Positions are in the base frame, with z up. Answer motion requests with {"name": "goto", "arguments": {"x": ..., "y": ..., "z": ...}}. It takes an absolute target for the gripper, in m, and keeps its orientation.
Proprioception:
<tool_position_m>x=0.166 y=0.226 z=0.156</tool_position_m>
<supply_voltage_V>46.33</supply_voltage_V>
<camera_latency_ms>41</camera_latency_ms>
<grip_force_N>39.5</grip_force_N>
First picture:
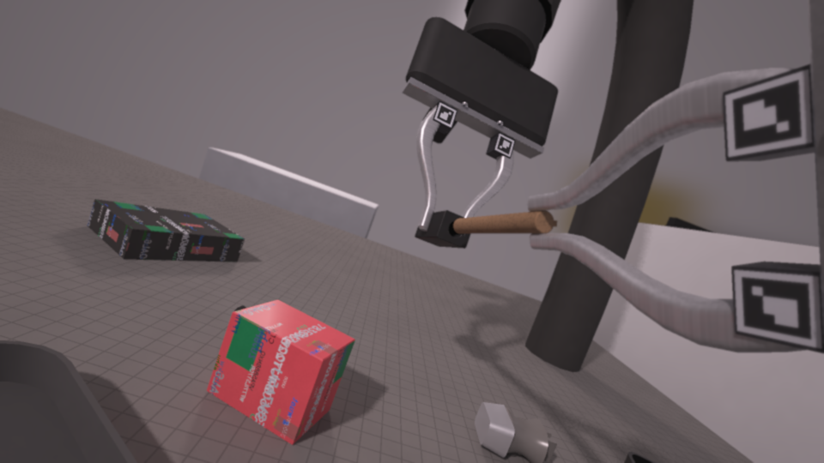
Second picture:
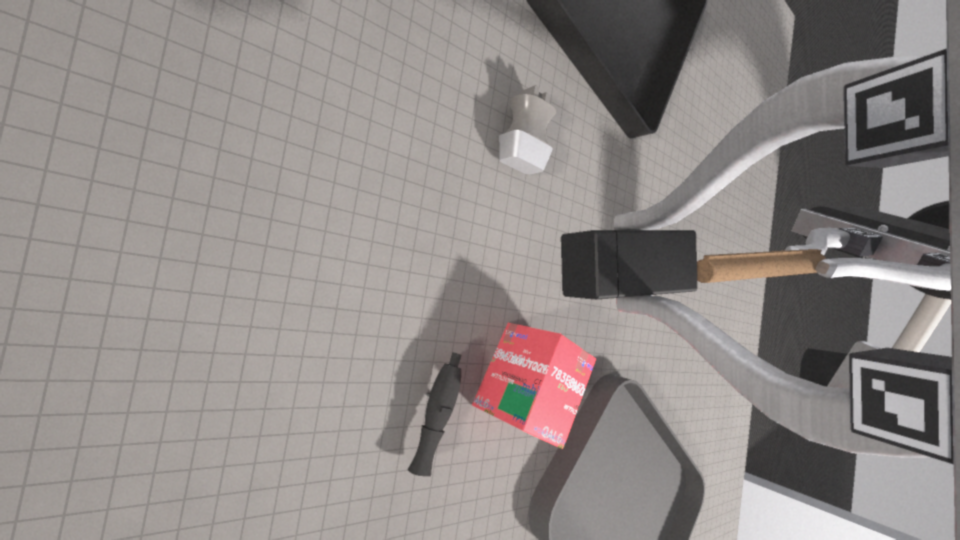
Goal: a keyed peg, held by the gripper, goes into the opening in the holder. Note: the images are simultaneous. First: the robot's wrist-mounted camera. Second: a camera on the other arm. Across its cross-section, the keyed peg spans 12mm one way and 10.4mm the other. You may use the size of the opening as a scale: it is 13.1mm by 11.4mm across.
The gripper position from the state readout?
x=0.166 y=0.226 z=0.156
